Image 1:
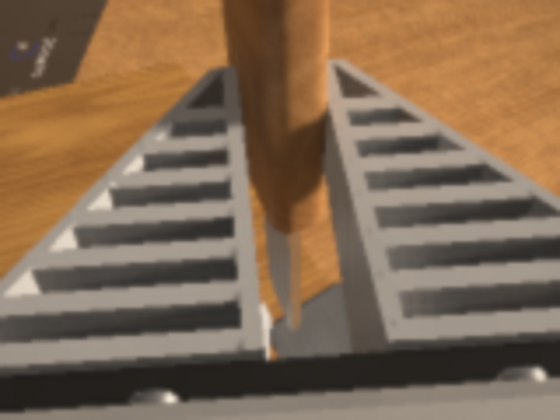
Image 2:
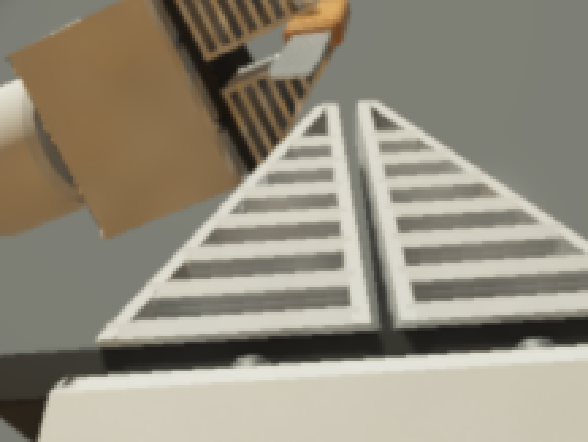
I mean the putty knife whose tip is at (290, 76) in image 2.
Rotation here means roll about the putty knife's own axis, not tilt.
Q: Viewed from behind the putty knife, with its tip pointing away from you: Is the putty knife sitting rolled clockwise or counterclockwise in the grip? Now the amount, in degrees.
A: Counterclockwise, 17°
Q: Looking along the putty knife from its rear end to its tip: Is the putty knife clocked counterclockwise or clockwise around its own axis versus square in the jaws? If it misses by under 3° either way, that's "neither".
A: Counterclockwise
